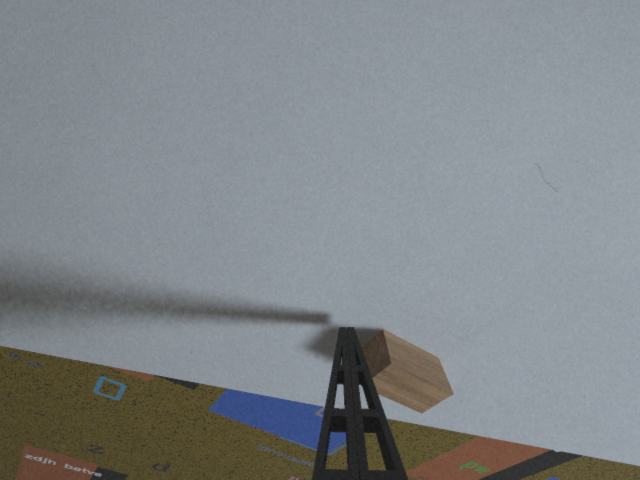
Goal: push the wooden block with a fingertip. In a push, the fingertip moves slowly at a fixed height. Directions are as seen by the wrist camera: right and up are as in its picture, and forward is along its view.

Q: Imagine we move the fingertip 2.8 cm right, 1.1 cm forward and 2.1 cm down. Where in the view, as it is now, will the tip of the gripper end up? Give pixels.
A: [392, 361]

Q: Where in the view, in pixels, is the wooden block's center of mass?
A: [402, 371]

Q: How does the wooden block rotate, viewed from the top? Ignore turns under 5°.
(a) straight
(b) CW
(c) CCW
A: a
